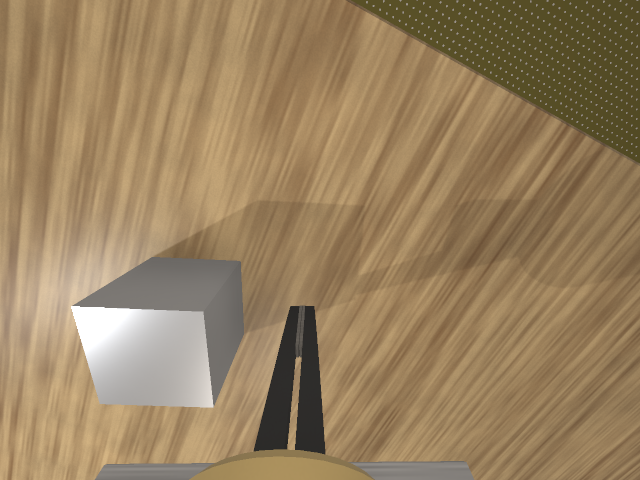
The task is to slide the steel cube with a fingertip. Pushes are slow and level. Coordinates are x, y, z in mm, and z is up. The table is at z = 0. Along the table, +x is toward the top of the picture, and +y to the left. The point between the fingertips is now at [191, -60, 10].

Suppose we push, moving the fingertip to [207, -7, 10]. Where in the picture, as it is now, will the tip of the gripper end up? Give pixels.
[216, 288]

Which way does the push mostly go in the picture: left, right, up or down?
left

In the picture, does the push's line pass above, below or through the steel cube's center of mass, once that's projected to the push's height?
Above it

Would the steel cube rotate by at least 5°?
Yes
